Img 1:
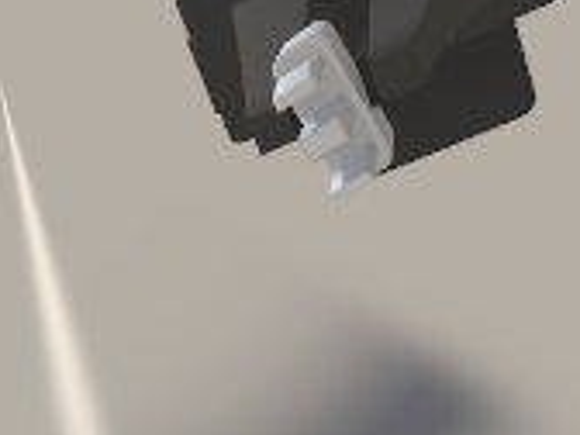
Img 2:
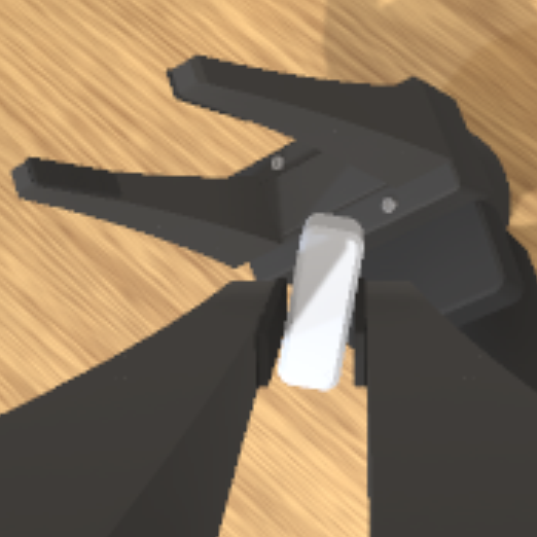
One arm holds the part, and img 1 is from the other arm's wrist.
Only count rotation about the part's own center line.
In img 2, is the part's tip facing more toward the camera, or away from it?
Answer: Away
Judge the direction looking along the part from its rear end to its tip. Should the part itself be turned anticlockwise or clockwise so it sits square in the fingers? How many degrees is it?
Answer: Anticlockwise, 10.4 degrees
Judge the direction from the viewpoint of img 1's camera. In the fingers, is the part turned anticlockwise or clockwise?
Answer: Anticlockwise
